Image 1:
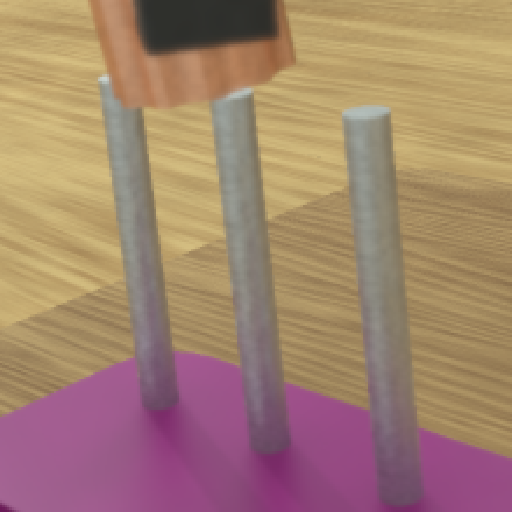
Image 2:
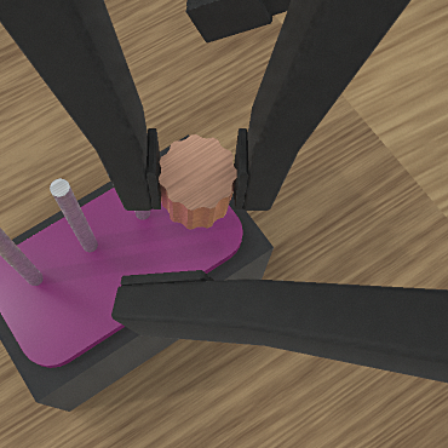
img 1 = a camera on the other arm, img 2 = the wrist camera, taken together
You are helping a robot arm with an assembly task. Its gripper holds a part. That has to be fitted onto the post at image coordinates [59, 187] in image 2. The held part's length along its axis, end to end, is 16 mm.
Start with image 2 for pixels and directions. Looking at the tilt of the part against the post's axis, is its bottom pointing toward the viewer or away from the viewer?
away

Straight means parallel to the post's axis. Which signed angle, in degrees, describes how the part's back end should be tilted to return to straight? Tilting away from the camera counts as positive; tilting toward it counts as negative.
+7°

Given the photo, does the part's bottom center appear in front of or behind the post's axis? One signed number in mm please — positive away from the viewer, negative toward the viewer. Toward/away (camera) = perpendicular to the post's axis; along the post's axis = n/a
-16.6

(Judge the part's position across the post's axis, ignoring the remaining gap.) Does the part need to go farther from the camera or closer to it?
Farther from the camera, by 16.6 mm.

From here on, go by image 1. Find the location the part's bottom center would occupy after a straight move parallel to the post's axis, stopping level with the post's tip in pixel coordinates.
(218, 186)

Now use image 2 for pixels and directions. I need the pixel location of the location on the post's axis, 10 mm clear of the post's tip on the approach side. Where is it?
(50, 169)

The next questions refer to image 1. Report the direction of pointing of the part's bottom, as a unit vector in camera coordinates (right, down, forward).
[0.23, 0.94, 0.27]

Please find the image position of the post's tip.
(230, 93)

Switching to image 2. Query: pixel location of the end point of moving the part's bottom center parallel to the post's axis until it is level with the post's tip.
(196, 212)

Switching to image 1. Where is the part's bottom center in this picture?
(205, 76)

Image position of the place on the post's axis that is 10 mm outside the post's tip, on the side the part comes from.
(221, 7)

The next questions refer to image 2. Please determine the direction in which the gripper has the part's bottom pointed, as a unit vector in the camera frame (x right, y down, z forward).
[-0.02, 0.18, 0.98]

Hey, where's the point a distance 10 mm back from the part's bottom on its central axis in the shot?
(197, 182)

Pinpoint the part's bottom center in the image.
(196, 195)

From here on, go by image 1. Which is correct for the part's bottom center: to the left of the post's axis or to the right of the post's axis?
left

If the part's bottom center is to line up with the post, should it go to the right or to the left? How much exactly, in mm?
right, 2.3 mm

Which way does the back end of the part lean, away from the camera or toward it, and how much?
Toward the camera, 2 degrees.

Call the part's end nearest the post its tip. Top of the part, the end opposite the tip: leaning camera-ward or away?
Camera-ward
